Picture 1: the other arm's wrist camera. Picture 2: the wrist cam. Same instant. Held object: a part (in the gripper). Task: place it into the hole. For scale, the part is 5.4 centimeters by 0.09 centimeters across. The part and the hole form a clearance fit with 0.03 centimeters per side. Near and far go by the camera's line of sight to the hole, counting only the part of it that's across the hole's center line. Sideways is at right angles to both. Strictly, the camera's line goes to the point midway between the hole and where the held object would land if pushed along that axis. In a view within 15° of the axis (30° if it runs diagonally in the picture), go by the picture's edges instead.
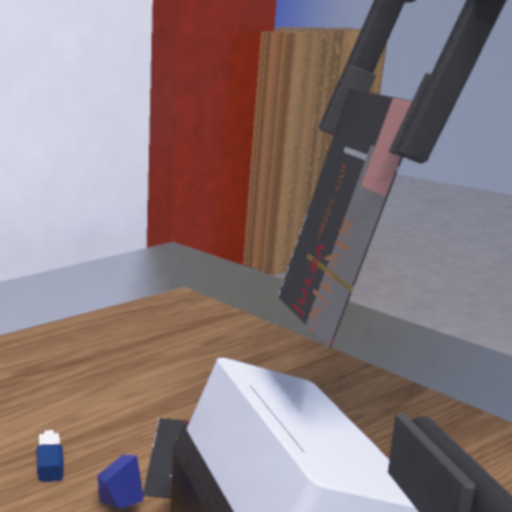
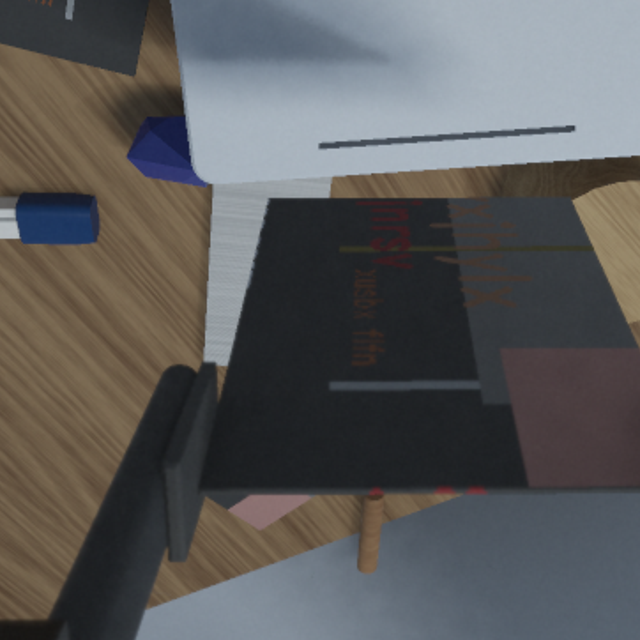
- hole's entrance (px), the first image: (274, 416)
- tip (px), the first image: (301, 321)
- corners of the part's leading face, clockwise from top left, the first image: (278, 298), (280, 299), (329, 347), (326, 347)
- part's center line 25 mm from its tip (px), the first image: (323, 260)
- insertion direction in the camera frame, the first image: [-0.33, 0.89, 0.33]
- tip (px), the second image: (419, 199)
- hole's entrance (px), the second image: (446, 137)
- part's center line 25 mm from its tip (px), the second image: (425, 257)
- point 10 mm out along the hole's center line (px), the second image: (449, 147)
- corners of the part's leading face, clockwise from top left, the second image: (276, 197), (562, 196), (562, 201), (276, 202)
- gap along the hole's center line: 38.4 mm
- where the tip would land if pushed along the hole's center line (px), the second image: (413, 152)
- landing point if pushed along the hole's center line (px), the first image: (262, 406)
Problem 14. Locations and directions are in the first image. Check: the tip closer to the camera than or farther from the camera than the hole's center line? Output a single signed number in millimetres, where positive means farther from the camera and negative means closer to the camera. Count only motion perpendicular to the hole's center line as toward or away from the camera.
4.6
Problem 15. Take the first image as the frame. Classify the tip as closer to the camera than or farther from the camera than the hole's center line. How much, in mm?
4.6 mm farther
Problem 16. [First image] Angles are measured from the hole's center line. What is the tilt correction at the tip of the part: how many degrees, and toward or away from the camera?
3° toward the camera
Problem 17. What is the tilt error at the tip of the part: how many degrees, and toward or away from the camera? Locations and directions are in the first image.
3° away from the camera
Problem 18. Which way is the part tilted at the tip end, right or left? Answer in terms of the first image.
Right
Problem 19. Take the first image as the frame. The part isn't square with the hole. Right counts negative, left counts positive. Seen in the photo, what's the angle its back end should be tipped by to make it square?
-5°
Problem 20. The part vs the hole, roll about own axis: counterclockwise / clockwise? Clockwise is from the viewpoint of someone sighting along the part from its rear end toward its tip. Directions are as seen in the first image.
clockwise
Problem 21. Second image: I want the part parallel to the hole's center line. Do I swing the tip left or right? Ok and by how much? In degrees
0°
